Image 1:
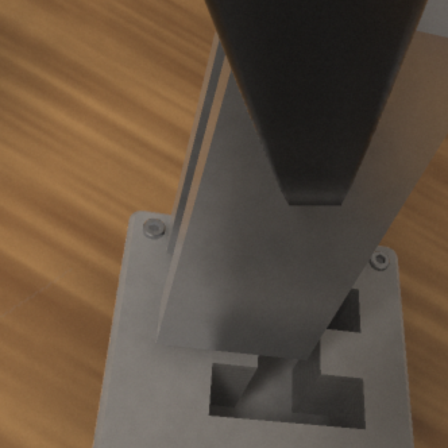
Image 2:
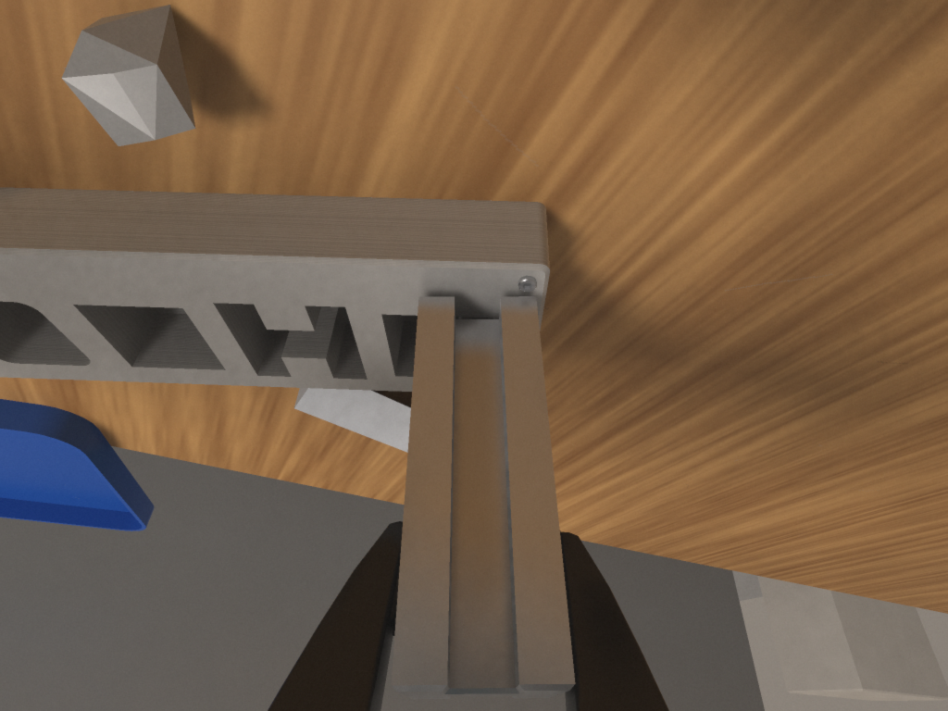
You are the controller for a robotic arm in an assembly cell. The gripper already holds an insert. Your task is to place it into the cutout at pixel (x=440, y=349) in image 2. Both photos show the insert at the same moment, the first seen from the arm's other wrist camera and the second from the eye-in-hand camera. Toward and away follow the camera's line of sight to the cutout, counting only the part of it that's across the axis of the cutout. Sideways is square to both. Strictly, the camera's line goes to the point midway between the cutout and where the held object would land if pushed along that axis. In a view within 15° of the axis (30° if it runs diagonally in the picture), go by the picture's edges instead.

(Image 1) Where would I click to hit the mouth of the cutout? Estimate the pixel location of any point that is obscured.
(289,347)

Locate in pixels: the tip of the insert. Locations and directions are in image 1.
(235,288)

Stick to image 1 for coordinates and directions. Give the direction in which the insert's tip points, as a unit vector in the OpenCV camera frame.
[-0.28, 0.60, 0.75]

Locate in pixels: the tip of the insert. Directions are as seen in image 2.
(477,330)

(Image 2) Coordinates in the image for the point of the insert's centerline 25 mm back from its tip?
(478,406)

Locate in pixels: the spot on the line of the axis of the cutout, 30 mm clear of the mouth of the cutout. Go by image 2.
(432,438)

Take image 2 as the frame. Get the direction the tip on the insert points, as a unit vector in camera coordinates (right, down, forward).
[-0.01, -0.82, 0.58]

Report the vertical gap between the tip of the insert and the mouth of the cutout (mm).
2 mm

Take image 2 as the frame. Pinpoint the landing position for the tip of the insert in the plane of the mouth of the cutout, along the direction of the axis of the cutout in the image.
(477,325)

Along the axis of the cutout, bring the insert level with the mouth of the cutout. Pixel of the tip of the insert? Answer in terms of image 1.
(233,292)

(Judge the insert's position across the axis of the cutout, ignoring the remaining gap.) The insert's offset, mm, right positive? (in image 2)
10 mm

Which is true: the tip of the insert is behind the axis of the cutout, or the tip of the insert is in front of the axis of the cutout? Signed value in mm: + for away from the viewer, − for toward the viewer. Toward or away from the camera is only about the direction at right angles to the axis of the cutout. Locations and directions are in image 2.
-13

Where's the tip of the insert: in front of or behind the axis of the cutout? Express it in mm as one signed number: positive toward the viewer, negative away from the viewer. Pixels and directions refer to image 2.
+13

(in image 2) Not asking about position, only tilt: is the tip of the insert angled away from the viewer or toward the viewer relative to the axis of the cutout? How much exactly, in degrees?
0°

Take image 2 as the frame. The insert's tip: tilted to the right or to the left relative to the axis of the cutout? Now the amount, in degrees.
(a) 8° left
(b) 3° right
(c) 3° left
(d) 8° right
c

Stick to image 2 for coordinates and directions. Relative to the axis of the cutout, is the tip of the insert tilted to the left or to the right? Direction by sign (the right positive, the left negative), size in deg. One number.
-3

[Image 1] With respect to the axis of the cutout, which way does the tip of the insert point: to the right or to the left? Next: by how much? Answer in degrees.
Right, 1°
